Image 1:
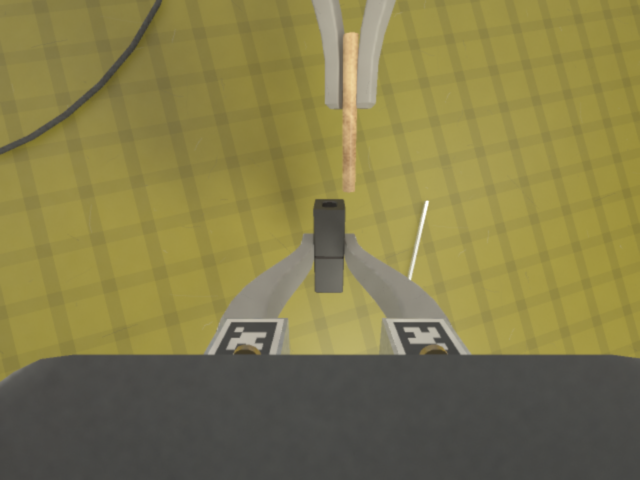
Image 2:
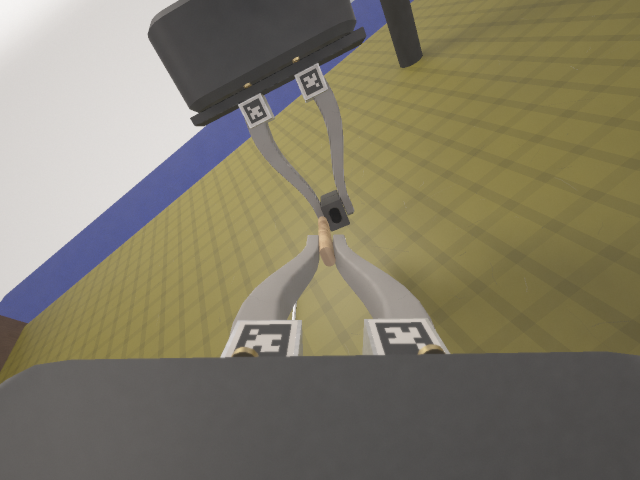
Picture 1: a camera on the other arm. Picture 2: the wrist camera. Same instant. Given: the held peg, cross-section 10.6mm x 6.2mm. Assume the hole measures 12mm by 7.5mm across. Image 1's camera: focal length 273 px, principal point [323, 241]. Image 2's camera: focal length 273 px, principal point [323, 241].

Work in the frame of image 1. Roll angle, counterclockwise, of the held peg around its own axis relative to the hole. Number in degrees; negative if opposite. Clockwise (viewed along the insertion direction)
0.1
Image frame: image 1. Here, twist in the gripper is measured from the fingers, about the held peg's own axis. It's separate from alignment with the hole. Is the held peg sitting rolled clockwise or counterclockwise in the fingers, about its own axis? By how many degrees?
counterclockwise, 22.6°
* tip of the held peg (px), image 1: [348, 189]
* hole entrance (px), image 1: [329, 204]
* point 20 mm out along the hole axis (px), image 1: [329, 164]
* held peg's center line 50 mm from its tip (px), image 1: [350, 74]
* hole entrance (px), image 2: [335, 215]
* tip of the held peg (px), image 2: [323, 223]
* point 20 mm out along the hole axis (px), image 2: [337, 223]
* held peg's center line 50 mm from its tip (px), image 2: [326, 247]
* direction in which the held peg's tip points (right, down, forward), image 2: [-0.03, -0.32, 0.95]
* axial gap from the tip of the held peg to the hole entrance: 7 mm
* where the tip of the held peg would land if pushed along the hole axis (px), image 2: [323, 220]
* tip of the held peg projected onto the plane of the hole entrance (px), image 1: [348, 204]
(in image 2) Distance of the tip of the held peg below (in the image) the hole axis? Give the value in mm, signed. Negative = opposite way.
4
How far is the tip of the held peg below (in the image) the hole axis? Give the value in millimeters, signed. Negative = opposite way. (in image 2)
4
